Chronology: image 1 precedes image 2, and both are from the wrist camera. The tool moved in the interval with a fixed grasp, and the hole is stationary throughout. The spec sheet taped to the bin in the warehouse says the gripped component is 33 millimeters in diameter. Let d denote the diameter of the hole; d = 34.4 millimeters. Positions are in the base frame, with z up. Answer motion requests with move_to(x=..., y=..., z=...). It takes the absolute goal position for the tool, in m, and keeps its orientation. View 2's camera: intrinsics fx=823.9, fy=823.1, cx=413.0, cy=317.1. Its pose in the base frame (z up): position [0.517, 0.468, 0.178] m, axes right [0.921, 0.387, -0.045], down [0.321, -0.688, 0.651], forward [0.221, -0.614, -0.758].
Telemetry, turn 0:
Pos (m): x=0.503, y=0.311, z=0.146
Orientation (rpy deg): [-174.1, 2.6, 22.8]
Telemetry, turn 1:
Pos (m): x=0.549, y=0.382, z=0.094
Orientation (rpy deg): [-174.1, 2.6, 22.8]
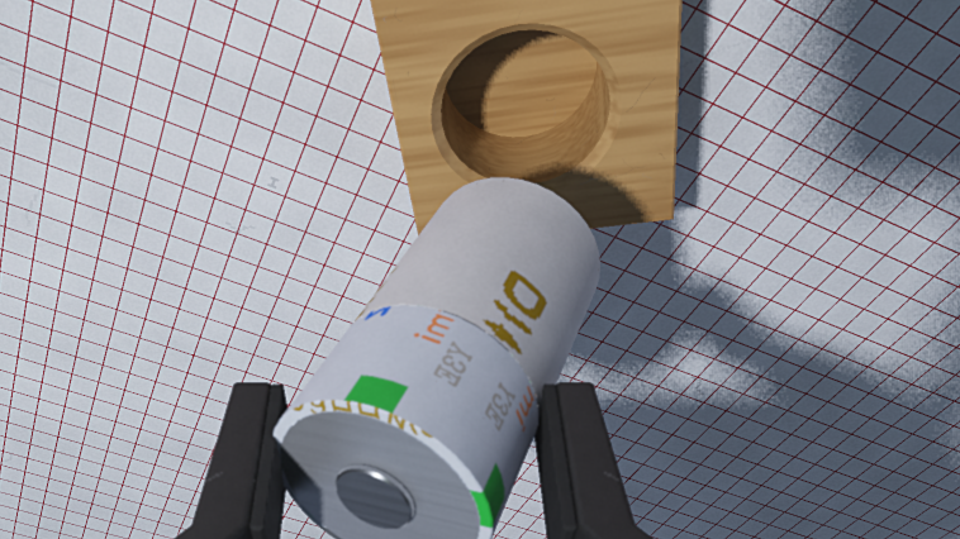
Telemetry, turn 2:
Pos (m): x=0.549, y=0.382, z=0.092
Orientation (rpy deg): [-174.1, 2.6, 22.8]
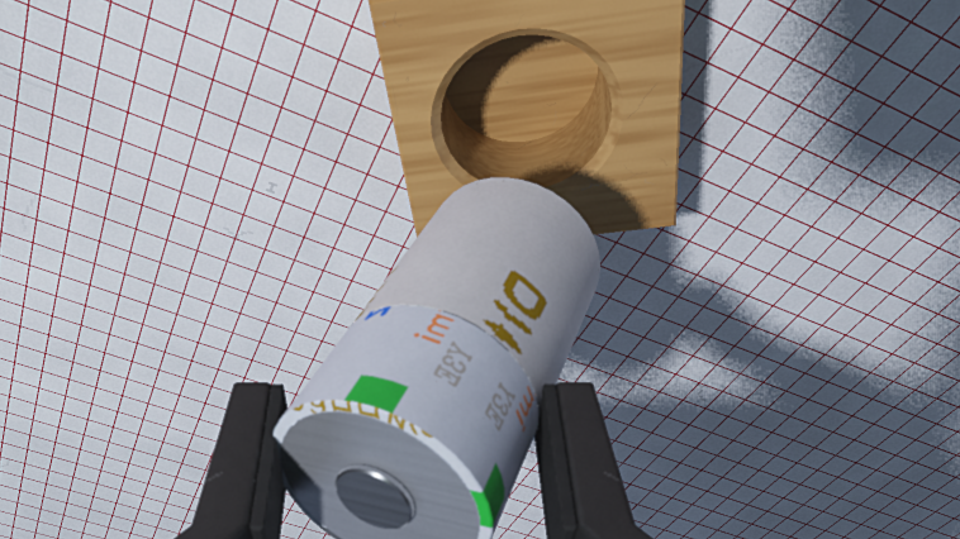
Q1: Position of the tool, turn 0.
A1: x=0.503, y=0.311, z=0.146
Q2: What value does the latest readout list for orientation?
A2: [-174.1, 2.6, 22.8]
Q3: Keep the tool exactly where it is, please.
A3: move_to(x=0.549, y=0.382, z=0.092)
